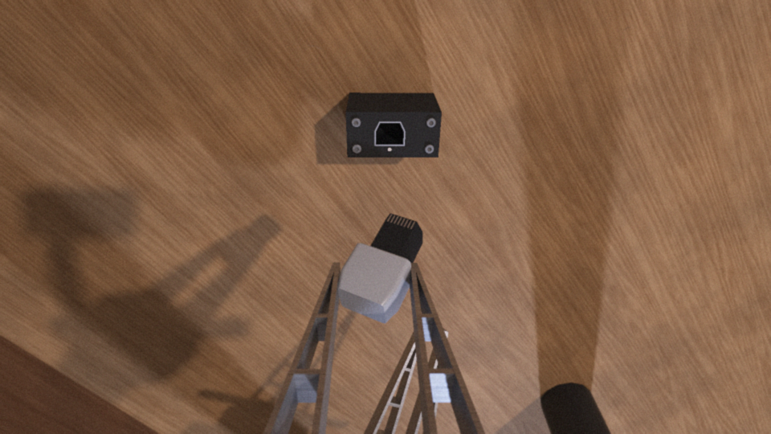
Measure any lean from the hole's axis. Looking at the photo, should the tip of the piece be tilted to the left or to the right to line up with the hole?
To the left.
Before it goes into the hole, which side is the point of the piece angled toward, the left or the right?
It's angled toward the right.
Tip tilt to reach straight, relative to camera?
19° away from the camera.
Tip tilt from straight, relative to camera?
19° toward the camera.
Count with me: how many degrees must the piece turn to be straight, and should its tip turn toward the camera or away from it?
19 degrees, away from the camera.
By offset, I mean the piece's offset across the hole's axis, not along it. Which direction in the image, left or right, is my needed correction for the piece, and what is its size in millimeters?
Left, 2.6 mm
